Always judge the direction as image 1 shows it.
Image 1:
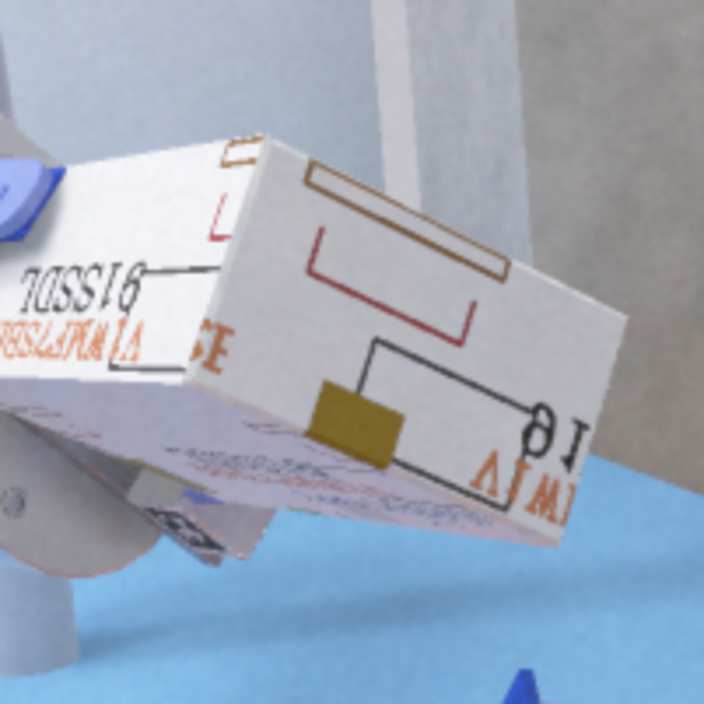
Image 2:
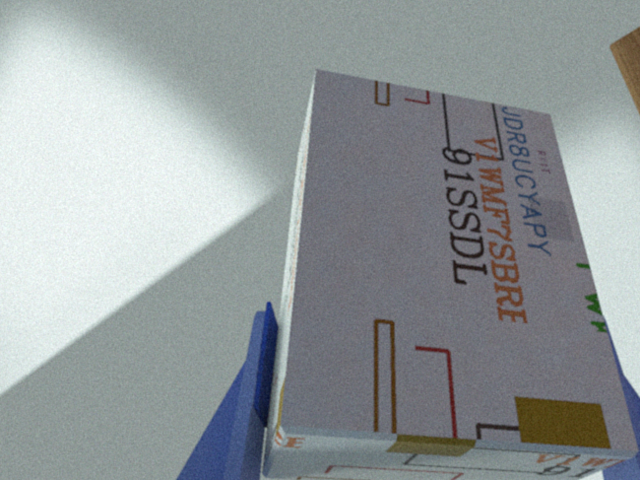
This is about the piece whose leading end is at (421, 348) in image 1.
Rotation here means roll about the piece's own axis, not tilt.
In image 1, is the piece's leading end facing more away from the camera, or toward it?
toward

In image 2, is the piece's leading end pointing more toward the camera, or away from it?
away

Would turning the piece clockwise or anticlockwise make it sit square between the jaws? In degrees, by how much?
clockwise, 14°

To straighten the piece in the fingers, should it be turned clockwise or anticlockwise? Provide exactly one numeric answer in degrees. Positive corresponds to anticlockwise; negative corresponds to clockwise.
-14
